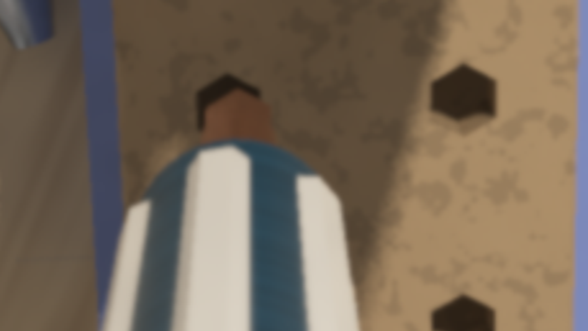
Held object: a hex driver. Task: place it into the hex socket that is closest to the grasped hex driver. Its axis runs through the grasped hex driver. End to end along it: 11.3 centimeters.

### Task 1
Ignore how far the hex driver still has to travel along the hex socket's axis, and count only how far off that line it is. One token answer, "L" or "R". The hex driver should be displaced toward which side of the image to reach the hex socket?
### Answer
L
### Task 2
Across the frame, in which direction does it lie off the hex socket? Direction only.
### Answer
right
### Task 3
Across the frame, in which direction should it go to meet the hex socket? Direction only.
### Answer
left
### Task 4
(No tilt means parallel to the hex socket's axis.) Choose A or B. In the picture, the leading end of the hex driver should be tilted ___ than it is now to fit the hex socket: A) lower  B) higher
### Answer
A
